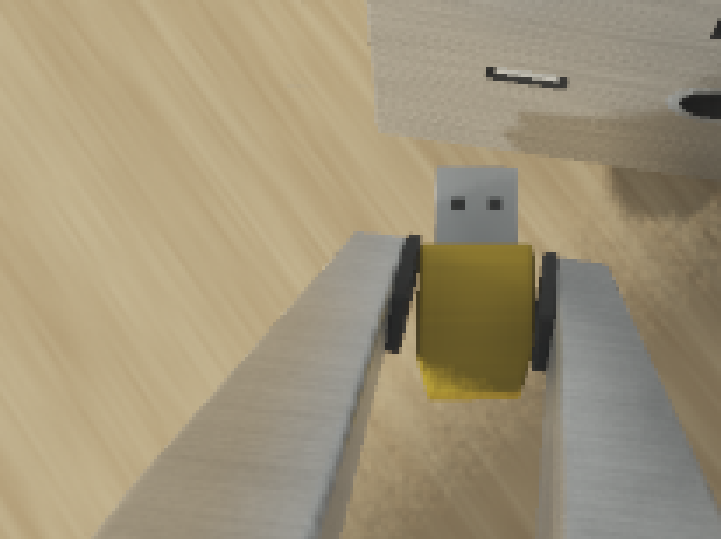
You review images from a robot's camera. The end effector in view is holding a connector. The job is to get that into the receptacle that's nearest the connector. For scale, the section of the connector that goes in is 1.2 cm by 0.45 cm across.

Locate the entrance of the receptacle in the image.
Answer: [527, 78]
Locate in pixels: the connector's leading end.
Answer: [476, 171]
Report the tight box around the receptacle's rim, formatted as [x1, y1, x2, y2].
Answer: [485, 66, 570, 90]
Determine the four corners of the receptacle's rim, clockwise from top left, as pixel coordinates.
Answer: [486, 66], [570, 78], [566, 90], [485, 78]
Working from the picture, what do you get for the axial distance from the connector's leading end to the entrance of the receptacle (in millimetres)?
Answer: 15.0 mm
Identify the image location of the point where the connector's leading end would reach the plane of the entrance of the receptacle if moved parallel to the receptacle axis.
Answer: [491, 77]
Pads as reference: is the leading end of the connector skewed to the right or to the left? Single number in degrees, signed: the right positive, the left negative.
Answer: -7.8
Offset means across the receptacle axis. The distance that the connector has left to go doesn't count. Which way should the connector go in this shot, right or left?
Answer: It should go right.
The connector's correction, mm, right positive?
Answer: 5.4 mm
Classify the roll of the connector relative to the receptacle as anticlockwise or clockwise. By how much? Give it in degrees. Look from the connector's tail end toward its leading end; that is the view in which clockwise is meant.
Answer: Anticlockwise, 0.4°
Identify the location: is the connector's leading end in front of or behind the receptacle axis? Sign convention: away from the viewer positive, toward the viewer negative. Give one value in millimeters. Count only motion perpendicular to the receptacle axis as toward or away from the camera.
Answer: 2.0
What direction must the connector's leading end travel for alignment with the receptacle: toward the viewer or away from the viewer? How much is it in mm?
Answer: Toward, 2.0 mm
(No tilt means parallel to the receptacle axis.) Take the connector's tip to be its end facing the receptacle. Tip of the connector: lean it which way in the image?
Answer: Right
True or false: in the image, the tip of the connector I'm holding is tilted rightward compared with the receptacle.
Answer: False
